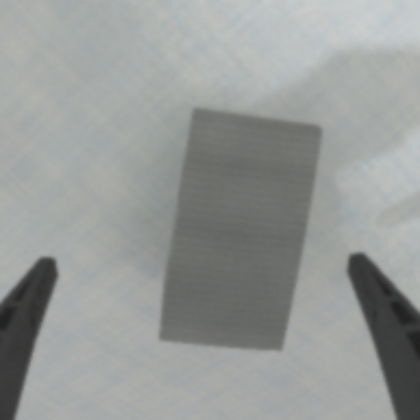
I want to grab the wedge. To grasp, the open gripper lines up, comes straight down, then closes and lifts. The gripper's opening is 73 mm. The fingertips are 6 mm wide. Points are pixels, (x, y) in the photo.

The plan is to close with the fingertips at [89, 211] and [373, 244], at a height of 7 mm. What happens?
It's held firmly, and lifts cleanly.
